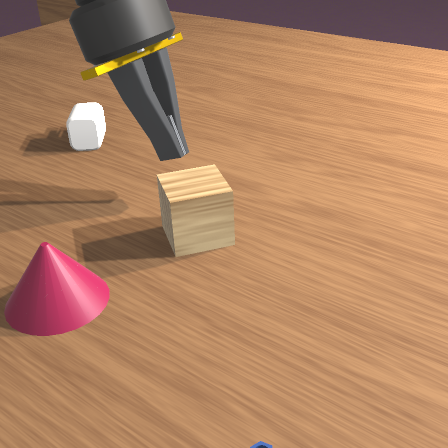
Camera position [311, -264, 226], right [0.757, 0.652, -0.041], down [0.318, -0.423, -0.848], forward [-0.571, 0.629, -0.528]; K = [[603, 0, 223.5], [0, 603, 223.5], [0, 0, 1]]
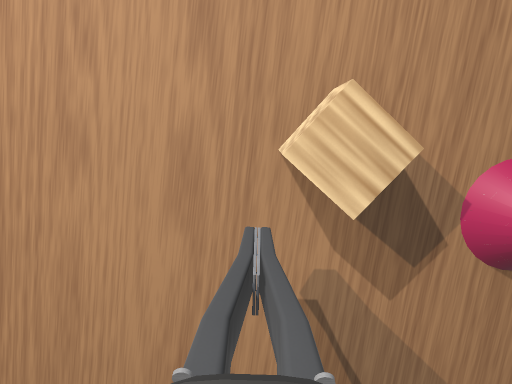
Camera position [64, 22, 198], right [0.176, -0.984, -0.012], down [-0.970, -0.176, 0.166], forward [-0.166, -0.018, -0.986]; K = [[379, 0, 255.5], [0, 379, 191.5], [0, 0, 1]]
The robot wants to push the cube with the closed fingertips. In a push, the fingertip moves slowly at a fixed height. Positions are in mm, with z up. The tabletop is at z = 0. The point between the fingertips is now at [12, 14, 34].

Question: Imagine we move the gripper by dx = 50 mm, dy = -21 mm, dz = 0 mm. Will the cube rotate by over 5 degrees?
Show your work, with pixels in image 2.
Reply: The push goes from [257, 246] to [325, 144].
In image 2, it goes mostly up.
The center of mass is at [342, 148]. Projected to the push's height, it's at [349, 150].
The push's line passes left of the center of mass.
Pushing up, left of the center of mass, turns it clockwise.
Answer: Yes.
